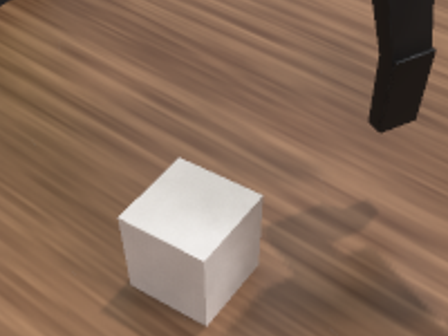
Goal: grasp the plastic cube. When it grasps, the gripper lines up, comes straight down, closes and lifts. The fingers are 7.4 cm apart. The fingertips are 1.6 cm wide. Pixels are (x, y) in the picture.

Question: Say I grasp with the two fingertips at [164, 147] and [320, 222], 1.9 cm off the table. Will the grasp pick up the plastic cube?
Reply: No
